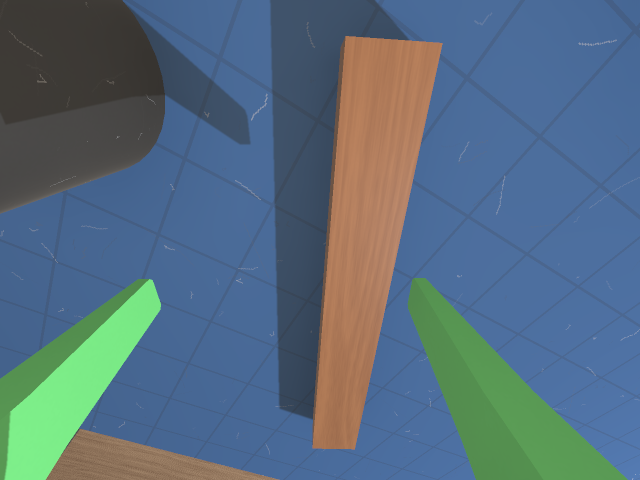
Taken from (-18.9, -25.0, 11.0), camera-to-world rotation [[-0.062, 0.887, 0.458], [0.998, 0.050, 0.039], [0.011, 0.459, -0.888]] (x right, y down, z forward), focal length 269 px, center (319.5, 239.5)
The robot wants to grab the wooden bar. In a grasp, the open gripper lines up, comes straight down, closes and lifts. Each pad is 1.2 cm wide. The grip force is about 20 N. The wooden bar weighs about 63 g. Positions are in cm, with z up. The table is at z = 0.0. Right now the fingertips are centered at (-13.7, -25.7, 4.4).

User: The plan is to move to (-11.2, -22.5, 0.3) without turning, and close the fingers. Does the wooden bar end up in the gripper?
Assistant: Yes.

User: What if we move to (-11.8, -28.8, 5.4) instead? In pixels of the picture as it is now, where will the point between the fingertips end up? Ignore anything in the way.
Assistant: (179, 358)

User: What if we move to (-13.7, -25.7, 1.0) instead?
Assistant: (293, 239)

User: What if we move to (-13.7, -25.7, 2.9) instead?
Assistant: (288, 265)

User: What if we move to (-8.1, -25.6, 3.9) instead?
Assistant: (288, 391)
